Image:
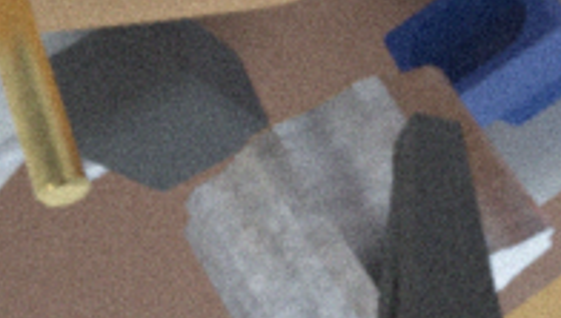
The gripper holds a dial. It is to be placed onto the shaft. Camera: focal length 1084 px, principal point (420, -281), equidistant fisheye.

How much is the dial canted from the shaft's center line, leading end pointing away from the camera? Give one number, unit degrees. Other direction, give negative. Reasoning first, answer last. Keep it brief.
Leading end at (315, 156)
10 mm back along its center line: (369, 240)
If it were straight, that would be at (359, 243)
The difference has a component of 1.4 px further from the camera
At about 2.99 px/mm, that's 1.4 / 2.99 = 0.5 mm
Its rear end leans asin(0.5 / 10) = 3° that way, so its leading end points nearer to the camera
Answer: -3

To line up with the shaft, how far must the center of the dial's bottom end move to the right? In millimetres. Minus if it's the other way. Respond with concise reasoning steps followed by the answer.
Leading end at (315, 156), shaft at (64, 195)
Gap along the axis ≈ 1.9 mm
Pushed straight on, it lands at (307, 140)
Its miss has a component of 246.4 px to the right
Scale that way ≈ 10.56 px/mm
Offset = 246.4 / 10.56 = 23.3 mm
Answer: -23.3

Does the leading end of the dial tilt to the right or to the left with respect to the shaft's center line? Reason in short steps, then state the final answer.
Leading end at (315, 156)
10 mm back along its center line: (369, 240)
If it were straight, that would be at (359, 243)
The difference has a component of 11.5 px to the right
At about 10.53 px/mm, that's 11.5 / 10.53 = 1.1 mm
Its rear end leans asin(1.1 / 10) = 6° that way, so its leading end points to the left
Answer: left

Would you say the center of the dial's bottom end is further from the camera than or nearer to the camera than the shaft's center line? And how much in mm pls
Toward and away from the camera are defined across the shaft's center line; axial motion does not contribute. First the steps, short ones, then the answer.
Leading end at (315, 156), shaft at (64, 195)
Gap along the axis ≈ 1.9 mm
Pushed straight on, it lands at (307, 140)
Its miss has a component of 33.7 px further from the camera
Scale that way ≈ 4.06 px/mm
Offset = 33.7 / 4.06 = 8.3 mm
Answer: further, 8.3 mm

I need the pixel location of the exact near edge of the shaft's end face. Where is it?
(59, 187)

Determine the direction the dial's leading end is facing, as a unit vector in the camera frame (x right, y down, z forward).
[-0.54, -0.65, 0.54]

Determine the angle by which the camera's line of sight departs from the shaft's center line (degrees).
67°
